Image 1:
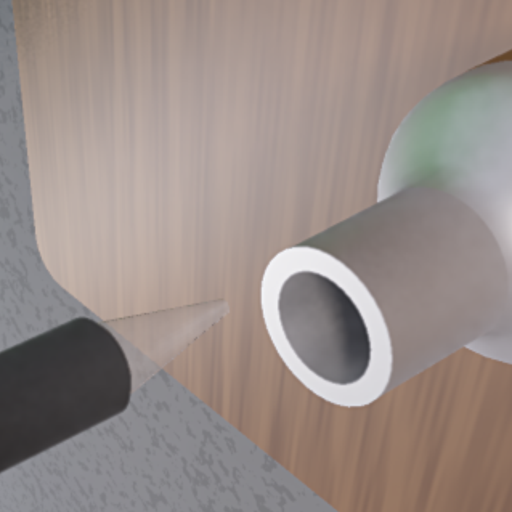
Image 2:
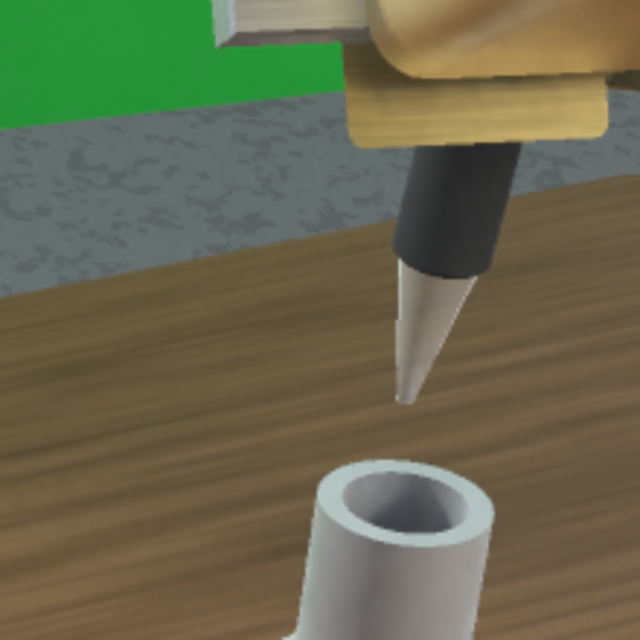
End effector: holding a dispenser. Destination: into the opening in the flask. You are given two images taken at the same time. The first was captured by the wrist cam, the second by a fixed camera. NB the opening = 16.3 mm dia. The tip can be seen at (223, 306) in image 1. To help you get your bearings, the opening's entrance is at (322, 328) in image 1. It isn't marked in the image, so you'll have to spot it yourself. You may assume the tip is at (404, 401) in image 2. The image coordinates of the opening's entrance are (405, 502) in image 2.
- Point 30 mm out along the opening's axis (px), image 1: (138, 430)
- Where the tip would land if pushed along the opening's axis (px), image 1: (280, 276)
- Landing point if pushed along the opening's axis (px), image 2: (393, 469)
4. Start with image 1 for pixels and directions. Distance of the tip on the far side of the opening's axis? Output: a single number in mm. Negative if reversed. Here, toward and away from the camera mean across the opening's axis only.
2.3
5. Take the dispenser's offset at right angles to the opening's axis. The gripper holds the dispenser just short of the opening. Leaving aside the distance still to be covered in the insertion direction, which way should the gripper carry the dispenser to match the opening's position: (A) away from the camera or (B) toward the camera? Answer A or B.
B
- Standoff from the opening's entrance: 9.8 mm
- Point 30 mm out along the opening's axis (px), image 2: (440, 288)
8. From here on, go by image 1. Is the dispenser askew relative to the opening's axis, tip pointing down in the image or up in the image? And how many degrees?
1.9° down
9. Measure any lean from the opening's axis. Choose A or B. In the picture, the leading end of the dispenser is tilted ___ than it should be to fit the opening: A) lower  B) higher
A
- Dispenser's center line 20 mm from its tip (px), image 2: (440, 258)
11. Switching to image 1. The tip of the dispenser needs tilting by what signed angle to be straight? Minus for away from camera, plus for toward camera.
+4.7°
